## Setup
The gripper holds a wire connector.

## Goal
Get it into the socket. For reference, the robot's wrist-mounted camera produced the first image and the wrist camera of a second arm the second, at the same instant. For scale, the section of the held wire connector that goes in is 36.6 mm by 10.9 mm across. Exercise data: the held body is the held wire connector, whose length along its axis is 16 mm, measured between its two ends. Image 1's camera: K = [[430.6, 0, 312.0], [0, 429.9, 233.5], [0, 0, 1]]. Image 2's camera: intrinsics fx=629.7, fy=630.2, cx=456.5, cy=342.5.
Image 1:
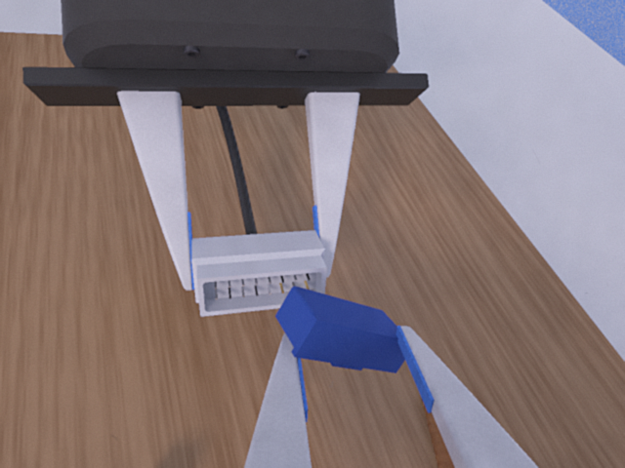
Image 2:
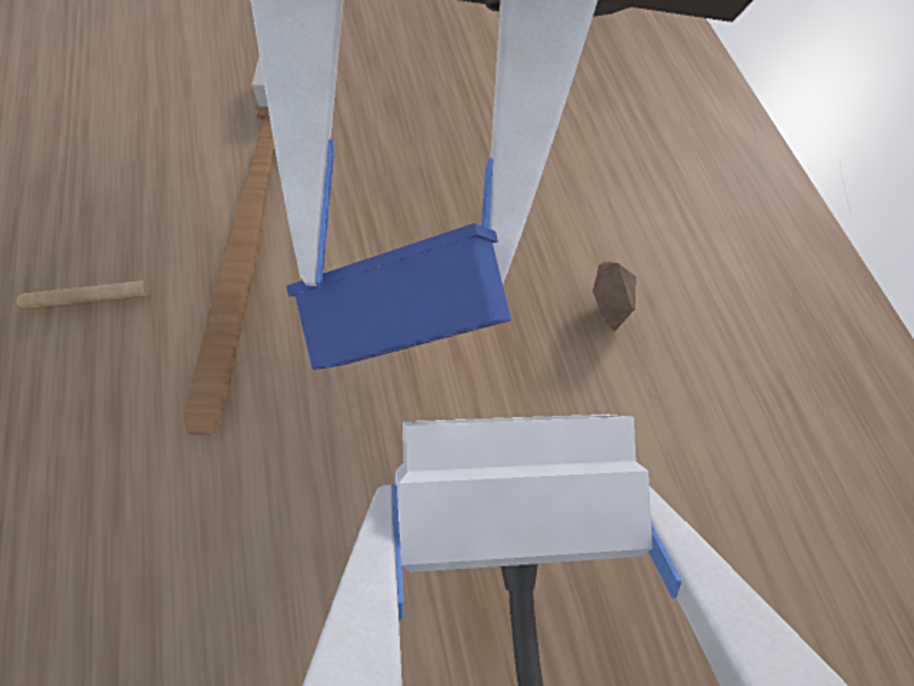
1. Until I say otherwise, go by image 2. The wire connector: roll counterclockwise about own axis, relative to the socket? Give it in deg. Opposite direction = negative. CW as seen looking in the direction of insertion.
-30
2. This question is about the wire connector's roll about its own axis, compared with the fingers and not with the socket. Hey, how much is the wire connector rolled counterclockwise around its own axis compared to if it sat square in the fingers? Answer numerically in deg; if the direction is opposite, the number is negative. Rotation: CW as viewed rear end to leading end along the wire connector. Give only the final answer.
-29
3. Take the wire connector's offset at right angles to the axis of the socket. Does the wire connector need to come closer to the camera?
No.
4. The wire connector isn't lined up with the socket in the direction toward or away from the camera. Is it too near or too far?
Too near
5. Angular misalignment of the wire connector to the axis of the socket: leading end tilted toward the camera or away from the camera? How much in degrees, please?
Away, 2°
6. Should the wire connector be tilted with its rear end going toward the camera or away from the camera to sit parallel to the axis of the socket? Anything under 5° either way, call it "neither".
neither
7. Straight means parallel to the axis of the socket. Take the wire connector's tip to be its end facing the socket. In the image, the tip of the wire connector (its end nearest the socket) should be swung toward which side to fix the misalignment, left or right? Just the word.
left
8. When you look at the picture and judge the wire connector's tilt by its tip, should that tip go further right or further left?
The tip should go further left.
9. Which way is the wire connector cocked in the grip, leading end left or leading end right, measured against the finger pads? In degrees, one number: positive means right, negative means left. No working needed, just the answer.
18
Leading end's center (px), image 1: [332, 313]
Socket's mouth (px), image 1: [264, 291]
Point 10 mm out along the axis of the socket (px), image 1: [268, 311]
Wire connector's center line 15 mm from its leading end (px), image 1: [358, 346]
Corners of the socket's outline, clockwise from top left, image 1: [202, 282], [322, 271], [320, 300], [205, 312]
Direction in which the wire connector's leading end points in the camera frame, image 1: [-0.42, -0.45, 0.79]
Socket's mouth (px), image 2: [513, 419]
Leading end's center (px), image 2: [410, 346]
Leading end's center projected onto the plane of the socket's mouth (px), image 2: [412, 423]
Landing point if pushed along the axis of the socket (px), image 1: [321, 286]
